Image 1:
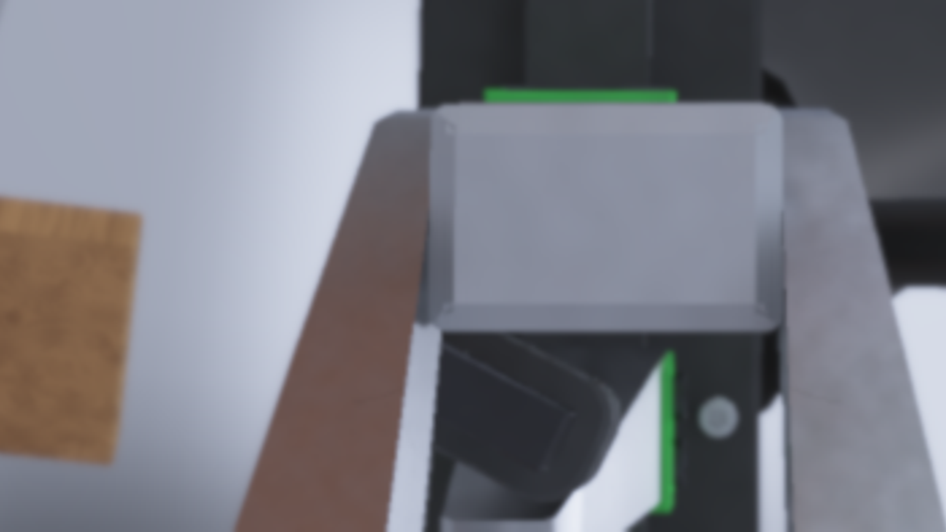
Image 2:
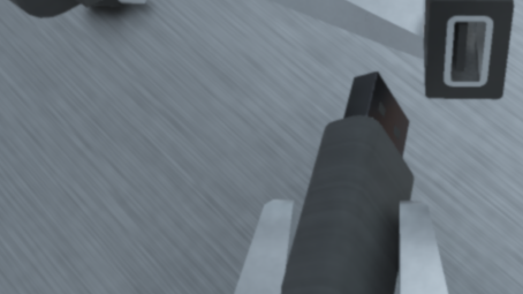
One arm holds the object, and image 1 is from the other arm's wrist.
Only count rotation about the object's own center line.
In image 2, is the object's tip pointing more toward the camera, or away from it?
Away
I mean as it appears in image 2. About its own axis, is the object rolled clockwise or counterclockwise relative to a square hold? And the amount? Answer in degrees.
27° counterclockwise
